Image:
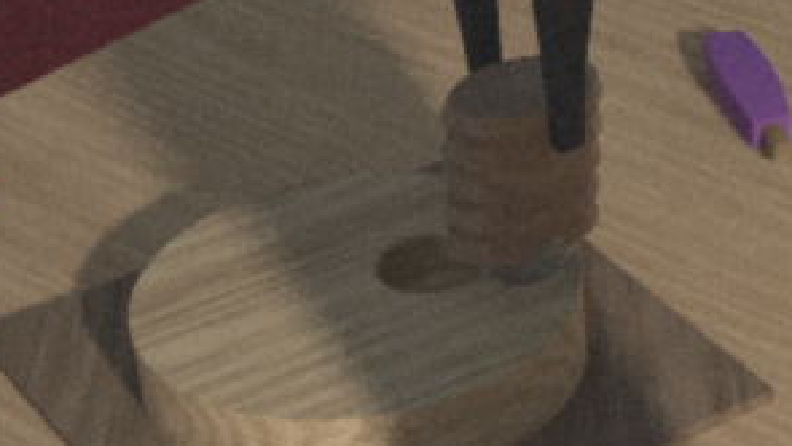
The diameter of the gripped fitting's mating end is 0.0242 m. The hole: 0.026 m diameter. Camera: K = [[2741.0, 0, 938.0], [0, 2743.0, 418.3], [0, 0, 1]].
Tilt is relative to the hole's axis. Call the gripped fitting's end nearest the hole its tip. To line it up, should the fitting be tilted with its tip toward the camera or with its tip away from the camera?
Tilt it 4.2° with its tip toward the camera.

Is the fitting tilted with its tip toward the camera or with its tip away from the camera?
It's tilted 4.2° with its tip away from the camera.

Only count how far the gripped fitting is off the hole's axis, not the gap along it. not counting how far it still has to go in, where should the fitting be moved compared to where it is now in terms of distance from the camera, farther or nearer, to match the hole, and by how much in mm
farther, 7.2 mm

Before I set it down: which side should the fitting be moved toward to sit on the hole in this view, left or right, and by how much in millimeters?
Left, 21.1 millimeters

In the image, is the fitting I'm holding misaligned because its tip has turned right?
No

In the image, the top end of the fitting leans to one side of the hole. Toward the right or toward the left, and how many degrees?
Toward the right, 5.3°
